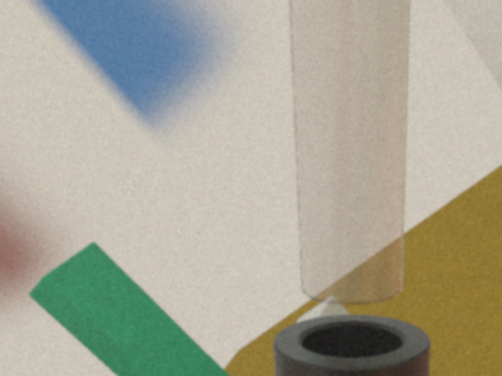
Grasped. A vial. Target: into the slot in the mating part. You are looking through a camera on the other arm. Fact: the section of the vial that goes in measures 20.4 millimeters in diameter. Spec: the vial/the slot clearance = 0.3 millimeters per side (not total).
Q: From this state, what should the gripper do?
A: It's lined up and straight, so slide it straight in.
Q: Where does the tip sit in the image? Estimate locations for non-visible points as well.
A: (351,292)
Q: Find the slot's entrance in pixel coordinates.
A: (351,337)
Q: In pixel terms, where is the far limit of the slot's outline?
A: (351,321)
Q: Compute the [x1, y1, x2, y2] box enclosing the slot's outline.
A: [301, 322, 402, 356]
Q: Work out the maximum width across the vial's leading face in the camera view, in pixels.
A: 91 px
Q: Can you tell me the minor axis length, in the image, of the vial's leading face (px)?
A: 25 px
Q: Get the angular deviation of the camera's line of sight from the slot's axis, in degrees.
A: 70°
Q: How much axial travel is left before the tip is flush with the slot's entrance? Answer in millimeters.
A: 9.8 mm
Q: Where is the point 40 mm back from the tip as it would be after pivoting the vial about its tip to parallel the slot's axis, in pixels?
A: (350,66)
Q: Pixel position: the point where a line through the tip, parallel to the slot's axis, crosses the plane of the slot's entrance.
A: (351,337)
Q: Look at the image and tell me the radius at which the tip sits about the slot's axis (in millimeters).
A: 0.0 mm
